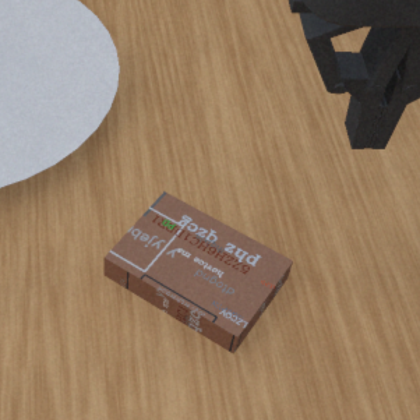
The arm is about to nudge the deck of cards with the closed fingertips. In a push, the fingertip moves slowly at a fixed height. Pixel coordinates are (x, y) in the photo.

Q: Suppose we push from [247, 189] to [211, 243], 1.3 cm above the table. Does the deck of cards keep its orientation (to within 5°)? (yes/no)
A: yes
